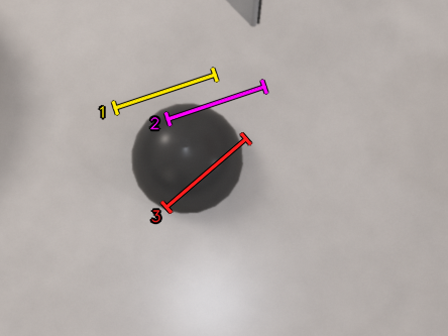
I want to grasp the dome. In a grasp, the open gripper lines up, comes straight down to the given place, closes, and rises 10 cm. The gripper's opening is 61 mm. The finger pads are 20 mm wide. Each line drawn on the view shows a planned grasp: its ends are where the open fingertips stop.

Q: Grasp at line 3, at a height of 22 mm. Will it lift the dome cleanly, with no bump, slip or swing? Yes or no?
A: No
